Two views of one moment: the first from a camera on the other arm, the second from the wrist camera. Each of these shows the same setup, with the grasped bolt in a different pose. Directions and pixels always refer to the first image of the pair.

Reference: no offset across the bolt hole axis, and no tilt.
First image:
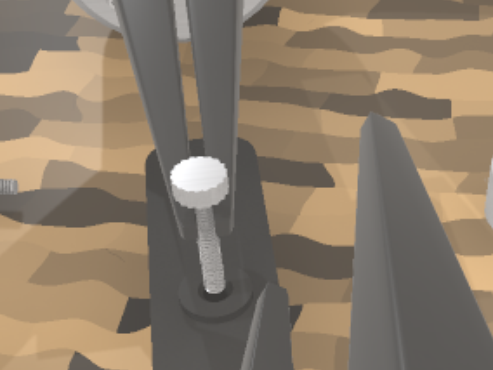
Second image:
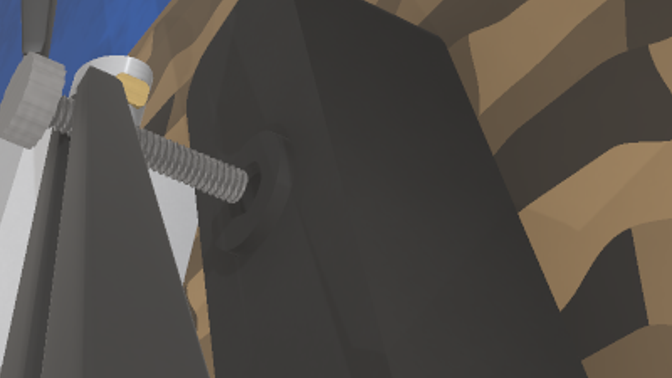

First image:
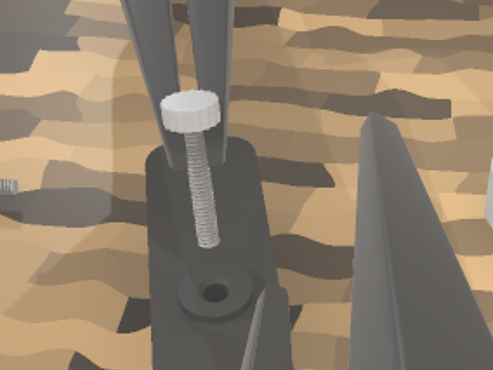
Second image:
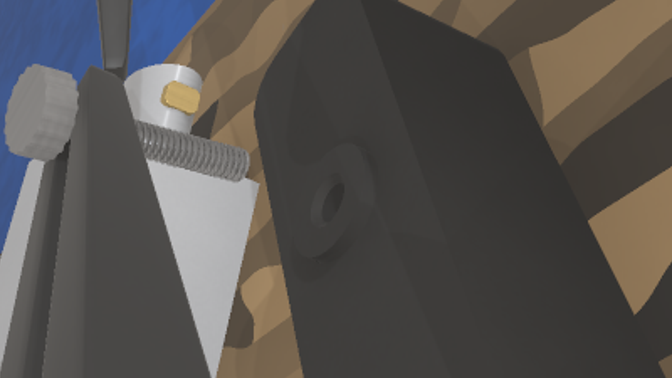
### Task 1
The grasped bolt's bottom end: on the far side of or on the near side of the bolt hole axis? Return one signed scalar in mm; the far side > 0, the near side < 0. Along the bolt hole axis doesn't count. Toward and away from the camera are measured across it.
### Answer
+0.4

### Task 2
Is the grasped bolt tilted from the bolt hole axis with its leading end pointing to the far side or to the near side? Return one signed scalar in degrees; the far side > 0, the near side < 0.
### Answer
-12
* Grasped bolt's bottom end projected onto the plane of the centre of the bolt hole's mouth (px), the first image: (215, 288)
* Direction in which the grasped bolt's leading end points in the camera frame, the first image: [0.05, 0.84, 0.54]
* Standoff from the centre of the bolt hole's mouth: 11.8 mm

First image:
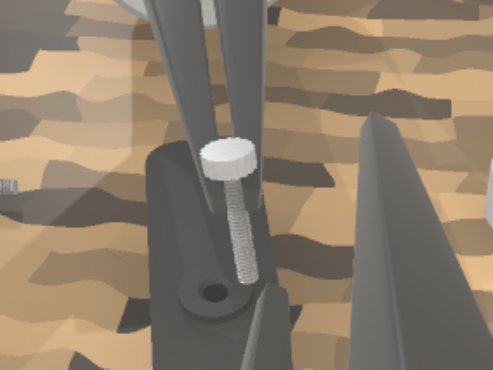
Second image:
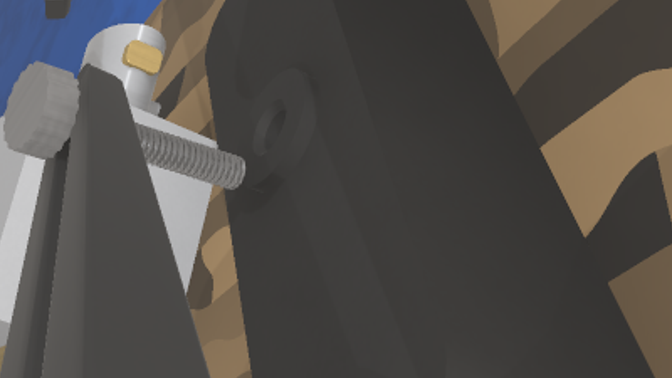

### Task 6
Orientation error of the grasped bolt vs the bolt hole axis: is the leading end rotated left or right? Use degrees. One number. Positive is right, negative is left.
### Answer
+2

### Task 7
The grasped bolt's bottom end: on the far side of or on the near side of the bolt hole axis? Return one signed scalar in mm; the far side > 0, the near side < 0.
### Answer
+1.2

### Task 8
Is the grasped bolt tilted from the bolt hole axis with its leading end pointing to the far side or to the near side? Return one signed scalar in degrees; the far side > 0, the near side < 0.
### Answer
-12
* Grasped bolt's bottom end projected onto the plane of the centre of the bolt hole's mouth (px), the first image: (248, 280)
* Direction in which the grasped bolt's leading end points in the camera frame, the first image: [0.10, 0.83, 0.55]
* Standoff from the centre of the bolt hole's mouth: 0.5 mm

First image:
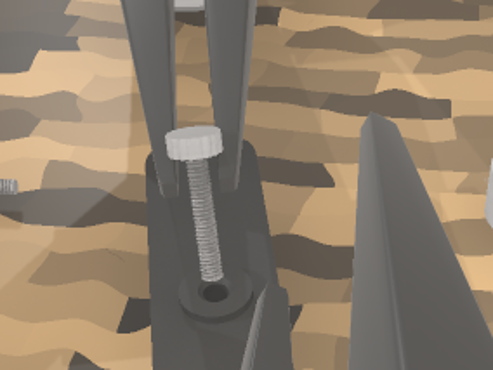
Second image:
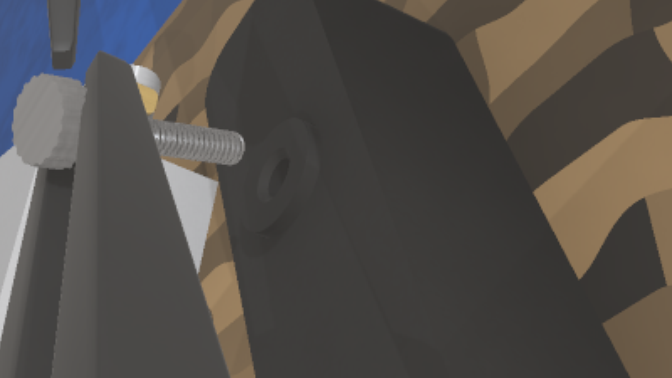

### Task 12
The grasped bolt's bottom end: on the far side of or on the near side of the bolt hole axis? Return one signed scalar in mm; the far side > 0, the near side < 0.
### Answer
-1.9

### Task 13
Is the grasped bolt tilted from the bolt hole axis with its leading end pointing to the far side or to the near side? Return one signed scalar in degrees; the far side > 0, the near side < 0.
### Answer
-23
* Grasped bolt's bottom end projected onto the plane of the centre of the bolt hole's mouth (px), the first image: (215, 296)
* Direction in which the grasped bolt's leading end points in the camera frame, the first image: [0.08, 0.92, 0.38]
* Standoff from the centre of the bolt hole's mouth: 5.1 mm
